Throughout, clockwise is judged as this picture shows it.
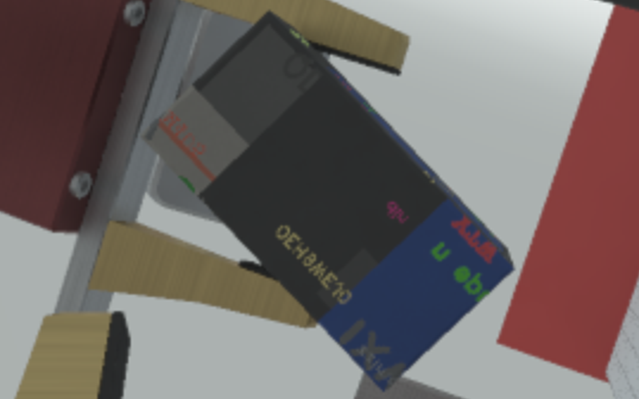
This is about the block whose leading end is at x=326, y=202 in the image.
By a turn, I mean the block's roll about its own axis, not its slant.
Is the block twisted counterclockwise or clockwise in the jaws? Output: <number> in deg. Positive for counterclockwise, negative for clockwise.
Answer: -28
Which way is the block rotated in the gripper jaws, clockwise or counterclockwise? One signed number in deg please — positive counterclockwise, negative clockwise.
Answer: -28
